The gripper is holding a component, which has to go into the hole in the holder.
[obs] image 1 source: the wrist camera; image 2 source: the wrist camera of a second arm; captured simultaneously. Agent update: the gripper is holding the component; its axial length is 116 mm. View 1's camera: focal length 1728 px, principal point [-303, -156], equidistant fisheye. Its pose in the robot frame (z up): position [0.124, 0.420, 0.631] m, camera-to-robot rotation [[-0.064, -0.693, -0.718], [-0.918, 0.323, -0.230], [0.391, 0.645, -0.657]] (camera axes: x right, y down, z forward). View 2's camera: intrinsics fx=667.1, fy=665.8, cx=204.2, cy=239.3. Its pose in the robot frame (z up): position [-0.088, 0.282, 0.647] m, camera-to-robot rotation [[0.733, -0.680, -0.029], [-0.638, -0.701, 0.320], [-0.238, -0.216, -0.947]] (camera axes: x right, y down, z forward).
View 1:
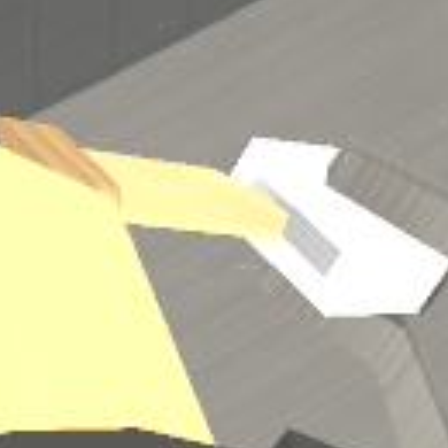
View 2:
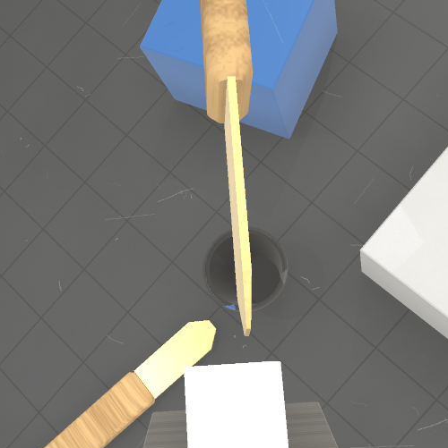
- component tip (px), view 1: [276, 207]
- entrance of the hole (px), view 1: [291, 224]
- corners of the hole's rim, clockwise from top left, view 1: [258, 172], [342, 252], [324, 278], [241, 198]
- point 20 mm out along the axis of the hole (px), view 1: [215, 219]
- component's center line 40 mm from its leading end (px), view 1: [100, 184]
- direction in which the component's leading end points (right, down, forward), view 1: [0.82, 0.22, 0.53]
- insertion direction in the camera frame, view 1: [0.80, 0.20, 0.57]
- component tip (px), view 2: [247, 332]
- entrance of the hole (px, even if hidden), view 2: [232, 375]
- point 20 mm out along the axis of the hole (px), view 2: [224, 255]
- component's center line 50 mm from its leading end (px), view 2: [227, 73]
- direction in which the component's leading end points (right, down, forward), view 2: [0.05, 0.93, -0.35]
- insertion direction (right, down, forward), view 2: [0.06, 0.95, -0.30]
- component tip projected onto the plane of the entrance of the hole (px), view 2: [251, 373]
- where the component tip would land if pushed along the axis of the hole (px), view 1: [300, 209]
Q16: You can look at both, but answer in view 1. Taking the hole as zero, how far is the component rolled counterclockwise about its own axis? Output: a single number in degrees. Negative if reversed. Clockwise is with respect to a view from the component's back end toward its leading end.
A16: 3
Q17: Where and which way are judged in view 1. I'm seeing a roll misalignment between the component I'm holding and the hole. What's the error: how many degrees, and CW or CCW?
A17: 3° CCW
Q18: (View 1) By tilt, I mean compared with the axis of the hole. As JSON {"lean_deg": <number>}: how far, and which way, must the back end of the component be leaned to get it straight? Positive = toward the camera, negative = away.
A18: {"lean_deg": 2}
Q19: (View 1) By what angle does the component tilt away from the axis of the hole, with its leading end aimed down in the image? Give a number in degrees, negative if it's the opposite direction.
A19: 2
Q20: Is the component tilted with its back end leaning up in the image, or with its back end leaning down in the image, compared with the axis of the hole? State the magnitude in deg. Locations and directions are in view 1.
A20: up, 2°
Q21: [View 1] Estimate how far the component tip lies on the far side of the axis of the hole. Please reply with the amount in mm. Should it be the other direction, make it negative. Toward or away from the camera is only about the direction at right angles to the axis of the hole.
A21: -2
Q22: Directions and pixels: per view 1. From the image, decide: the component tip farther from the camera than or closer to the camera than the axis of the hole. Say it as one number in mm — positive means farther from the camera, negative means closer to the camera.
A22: -2
